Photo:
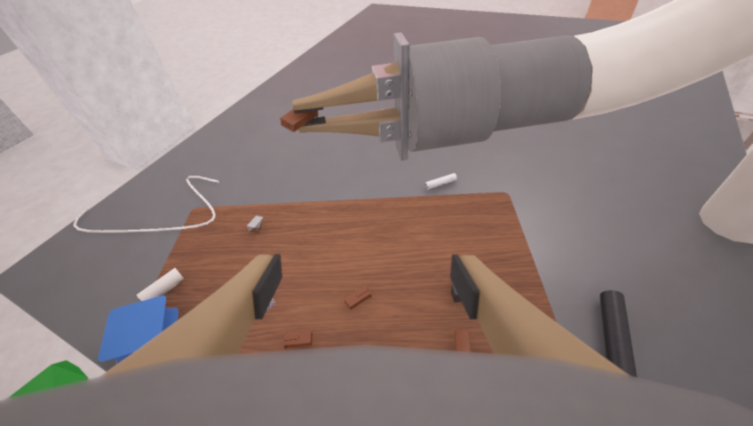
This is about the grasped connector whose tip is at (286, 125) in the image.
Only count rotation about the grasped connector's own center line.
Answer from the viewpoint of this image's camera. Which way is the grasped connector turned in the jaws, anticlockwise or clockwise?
Clockwise
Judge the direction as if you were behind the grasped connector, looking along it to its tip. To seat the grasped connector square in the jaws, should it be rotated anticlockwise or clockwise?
Clockwise
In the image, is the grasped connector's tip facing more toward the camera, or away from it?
Toward
